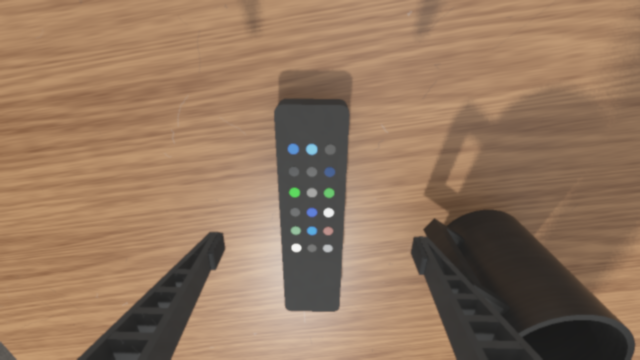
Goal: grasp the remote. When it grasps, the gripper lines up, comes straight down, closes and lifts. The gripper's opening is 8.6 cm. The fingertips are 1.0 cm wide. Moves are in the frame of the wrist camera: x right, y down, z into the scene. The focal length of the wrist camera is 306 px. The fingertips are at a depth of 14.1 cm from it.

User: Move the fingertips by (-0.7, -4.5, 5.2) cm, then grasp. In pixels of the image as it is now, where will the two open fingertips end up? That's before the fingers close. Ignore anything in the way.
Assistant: (239, 152) and (376, 155)

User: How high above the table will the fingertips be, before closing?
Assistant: 2.6 cm

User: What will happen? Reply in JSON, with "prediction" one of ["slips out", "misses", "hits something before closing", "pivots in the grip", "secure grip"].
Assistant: {"prediction": "misses"}

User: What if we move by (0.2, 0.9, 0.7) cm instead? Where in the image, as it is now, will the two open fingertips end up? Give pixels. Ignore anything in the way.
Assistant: (233, 255) and (411, 259)

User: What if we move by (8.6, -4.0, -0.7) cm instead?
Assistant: (416, 151) and (613, 156)

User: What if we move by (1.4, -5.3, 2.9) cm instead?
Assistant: (265, 135) and (420, 138)

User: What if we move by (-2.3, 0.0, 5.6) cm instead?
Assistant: (215, 223) and (349, 226)

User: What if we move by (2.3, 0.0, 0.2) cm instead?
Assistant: (275, 239) and (460, 243)

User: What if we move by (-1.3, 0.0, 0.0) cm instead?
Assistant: (195, 240) and (382, 244)
